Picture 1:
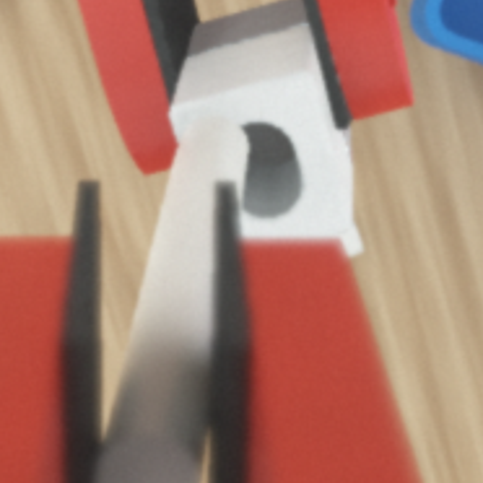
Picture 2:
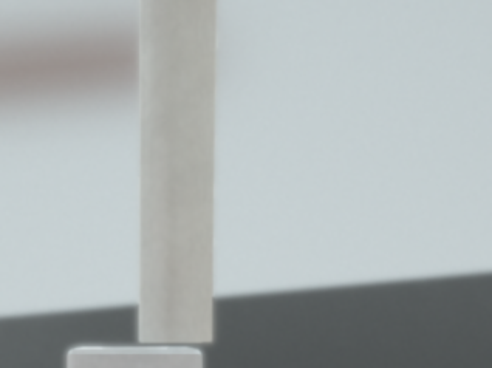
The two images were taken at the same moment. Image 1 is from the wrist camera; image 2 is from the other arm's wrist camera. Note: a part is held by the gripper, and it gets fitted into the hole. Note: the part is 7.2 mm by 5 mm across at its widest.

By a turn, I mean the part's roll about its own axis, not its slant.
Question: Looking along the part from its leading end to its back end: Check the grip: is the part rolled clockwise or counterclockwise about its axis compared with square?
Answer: Counterclockwise
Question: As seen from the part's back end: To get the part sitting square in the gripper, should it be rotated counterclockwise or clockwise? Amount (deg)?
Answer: Counterclockwise, 16°
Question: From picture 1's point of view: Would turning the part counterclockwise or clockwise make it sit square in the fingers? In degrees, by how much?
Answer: Counterclockwise, 16°
